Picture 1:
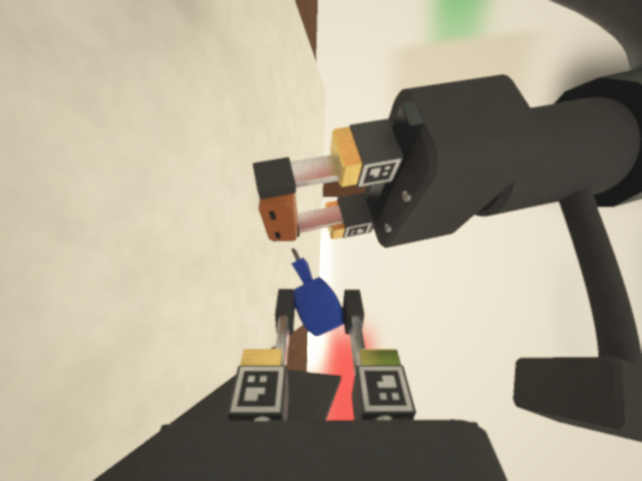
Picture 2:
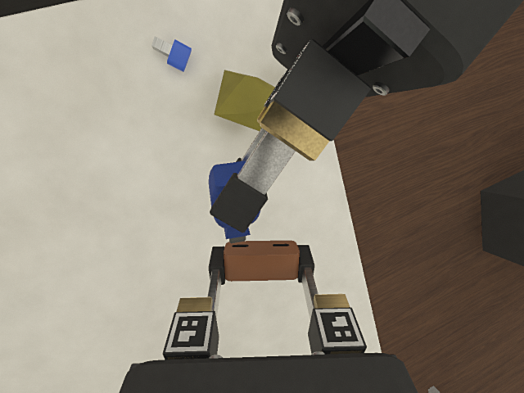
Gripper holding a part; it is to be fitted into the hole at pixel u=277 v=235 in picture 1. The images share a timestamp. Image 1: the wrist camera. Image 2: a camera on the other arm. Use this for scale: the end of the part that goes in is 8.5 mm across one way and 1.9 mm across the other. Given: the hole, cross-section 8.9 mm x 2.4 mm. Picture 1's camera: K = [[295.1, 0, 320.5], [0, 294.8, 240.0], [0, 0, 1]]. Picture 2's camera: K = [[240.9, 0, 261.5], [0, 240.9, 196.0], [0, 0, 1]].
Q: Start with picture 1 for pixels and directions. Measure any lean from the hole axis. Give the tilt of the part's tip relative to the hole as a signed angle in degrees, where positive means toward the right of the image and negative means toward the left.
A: -24.2°
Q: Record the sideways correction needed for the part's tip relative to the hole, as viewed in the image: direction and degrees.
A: Right, 24.2°
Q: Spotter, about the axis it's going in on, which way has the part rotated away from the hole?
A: Counterclockwise
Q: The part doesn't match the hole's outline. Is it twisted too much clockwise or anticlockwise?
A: anticlockwise
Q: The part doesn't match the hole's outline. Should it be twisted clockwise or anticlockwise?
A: clockwise
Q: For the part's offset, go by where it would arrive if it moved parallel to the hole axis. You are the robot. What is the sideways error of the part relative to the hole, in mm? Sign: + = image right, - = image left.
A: +9 mm
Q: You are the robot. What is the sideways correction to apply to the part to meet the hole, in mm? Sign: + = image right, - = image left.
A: -9 mm
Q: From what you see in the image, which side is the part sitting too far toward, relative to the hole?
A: The right
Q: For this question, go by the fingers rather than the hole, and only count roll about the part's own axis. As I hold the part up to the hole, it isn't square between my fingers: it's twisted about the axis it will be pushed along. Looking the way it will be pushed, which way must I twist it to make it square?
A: Clockwise
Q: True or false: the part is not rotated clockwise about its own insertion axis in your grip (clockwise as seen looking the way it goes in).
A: True
